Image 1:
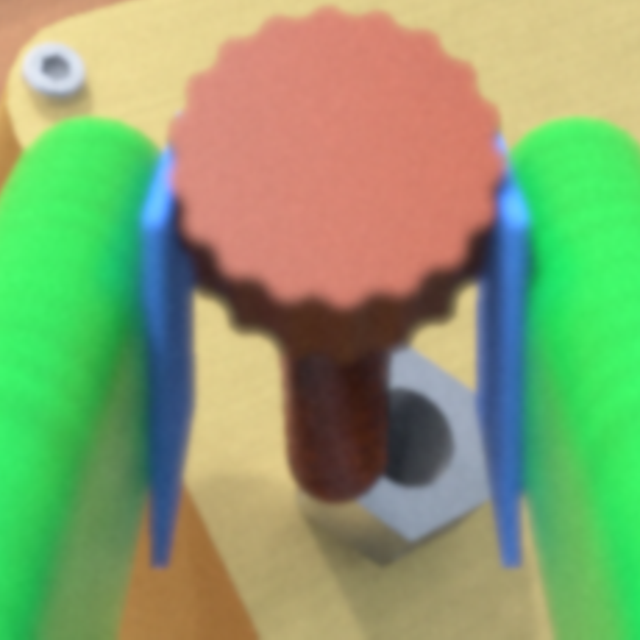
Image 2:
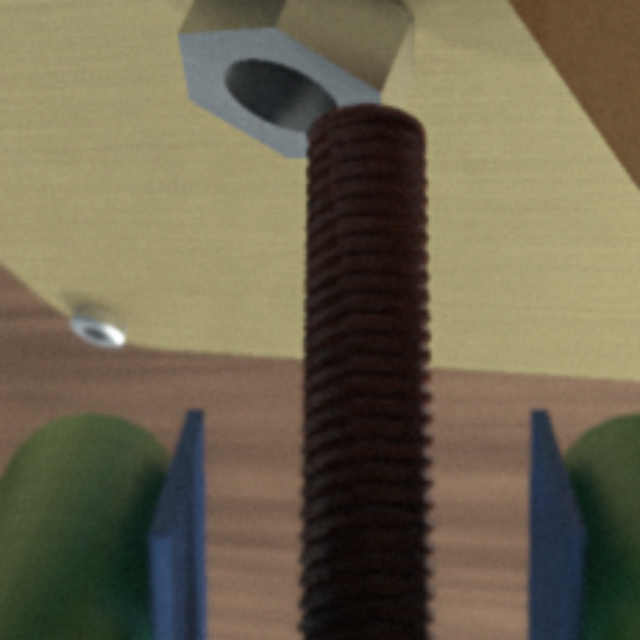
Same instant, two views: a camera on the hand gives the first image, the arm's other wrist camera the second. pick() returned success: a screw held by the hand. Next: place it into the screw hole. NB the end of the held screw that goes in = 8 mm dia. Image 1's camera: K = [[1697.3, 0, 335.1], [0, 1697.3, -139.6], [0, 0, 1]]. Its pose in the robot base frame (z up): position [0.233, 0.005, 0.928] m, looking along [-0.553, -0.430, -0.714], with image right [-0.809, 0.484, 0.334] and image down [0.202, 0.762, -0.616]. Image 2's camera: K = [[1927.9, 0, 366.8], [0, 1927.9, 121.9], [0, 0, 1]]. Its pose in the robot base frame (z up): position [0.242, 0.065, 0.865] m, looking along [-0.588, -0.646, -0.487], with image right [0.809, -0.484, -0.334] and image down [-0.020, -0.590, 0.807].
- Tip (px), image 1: (335, 456)
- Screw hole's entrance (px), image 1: (406, 437)
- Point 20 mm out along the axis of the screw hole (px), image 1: (506, 334)
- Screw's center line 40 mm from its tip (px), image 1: (335, 208)
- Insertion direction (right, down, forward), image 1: [-0.33, 0.62, 0.71]
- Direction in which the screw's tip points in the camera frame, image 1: [0.00, 0.64, 0.77]
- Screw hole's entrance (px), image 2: (281, 96)
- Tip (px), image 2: (367, 133)
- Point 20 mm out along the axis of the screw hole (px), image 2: (167, 352)
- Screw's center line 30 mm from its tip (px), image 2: (367, 584)
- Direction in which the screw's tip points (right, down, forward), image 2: [0.00, -0.85, 0.53]
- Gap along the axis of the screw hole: 2.8 mm
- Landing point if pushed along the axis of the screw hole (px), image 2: (381, 99)
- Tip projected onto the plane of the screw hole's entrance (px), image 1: (324, 469)
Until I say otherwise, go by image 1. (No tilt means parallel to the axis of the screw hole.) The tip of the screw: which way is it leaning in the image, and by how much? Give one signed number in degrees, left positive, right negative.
-20°
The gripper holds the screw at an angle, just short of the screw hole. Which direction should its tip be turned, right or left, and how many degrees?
Left, 20 degrees
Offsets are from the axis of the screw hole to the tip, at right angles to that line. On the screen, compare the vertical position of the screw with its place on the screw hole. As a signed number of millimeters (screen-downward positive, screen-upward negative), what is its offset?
+3.5 mm
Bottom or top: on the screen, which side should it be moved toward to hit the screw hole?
top
